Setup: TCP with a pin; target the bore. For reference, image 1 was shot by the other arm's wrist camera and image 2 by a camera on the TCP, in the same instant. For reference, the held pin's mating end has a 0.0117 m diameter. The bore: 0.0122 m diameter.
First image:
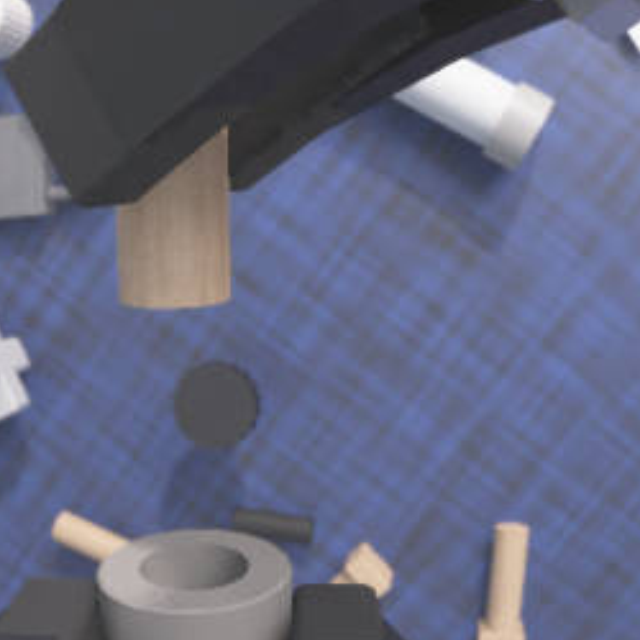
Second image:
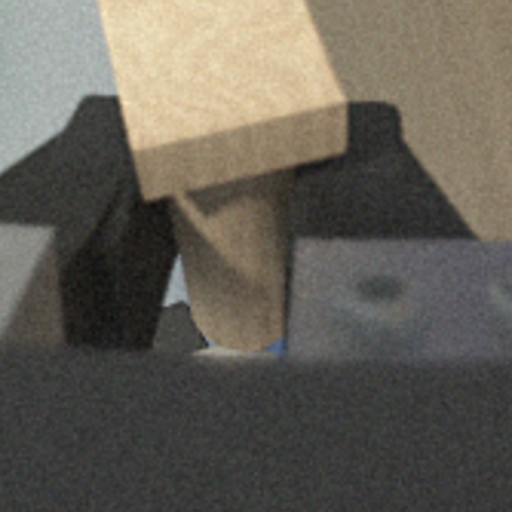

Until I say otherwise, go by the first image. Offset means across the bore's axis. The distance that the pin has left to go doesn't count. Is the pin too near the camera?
No

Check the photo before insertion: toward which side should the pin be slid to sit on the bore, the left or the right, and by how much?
The right, 0.9 mm

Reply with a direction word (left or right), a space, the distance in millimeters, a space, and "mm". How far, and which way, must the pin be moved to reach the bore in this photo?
right 0.9 mm

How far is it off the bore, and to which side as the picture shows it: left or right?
0.9 mm to the left
